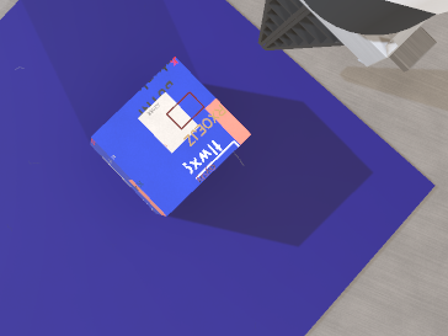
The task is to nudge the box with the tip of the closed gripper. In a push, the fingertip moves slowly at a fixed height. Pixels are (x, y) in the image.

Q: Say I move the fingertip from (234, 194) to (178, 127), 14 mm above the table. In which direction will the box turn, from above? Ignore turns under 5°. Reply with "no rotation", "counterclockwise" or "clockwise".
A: counterclockwise
